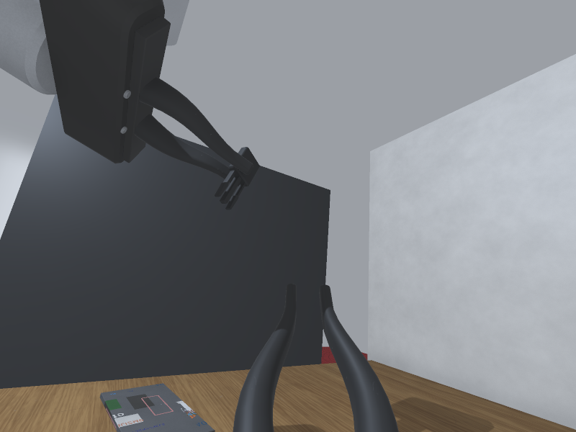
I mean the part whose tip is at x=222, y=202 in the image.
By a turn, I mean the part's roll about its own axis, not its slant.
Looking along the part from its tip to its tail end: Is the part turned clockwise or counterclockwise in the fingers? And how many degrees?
31 degrees clockwise
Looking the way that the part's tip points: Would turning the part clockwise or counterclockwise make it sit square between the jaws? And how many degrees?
31 degrees clockwise
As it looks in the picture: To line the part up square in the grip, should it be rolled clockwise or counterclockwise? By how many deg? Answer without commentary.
31 degrees counterclockwise
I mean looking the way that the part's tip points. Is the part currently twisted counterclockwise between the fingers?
yes
